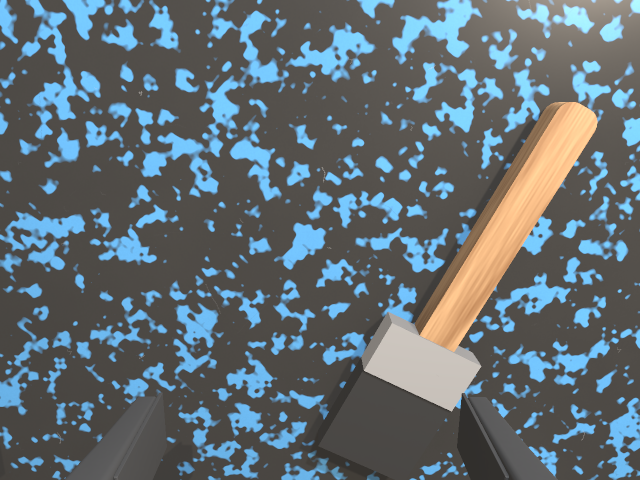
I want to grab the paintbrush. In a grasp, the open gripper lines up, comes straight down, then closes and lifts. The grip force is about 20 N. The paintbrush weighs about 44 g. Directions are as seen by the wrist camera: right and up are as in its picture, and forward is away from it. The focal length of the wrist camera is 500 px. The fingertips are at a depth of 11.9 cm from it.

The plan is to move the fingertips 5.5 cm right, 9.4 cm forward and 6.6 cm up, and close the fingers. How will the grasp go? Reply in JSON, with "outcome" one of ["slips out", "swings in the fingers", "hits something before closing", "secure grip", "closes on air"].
{"outcome": "hits something before closing"}
